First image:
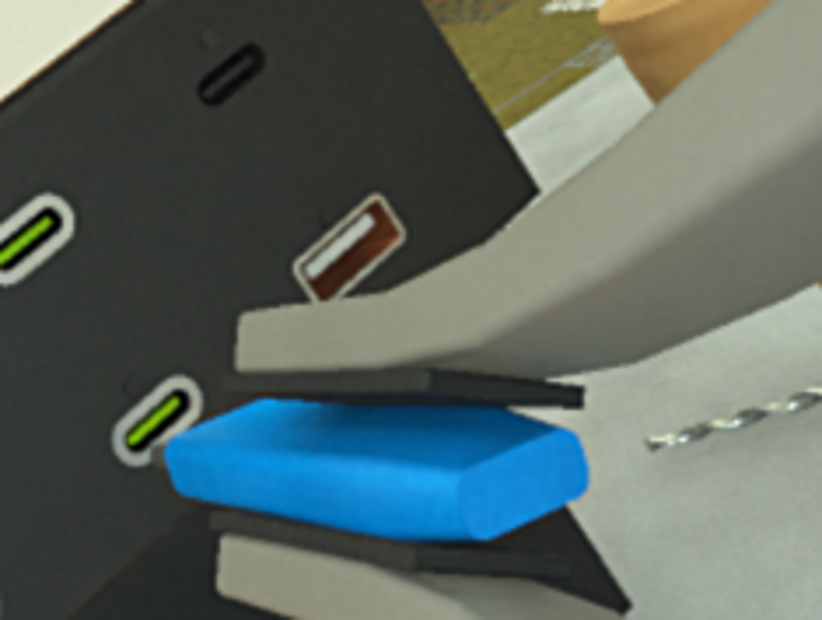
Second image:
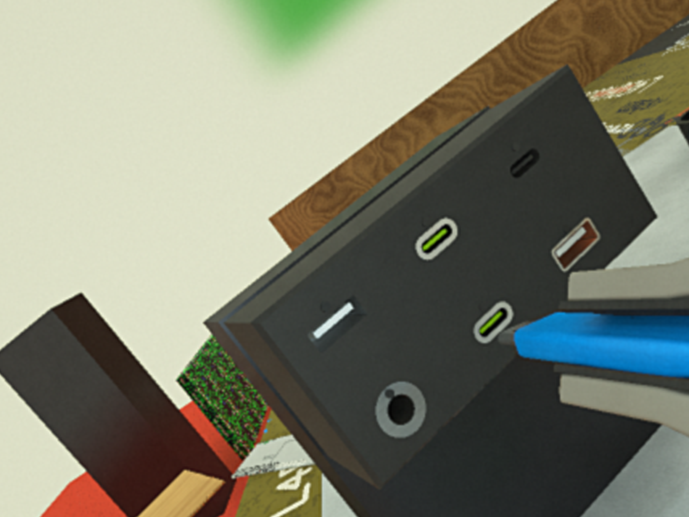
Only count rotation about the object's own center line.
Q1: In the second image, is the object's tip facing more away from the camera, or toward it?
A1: Away
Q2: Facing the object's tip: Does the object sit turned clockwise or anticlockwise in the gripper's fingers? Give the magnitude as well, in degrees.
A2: 26° clockwise
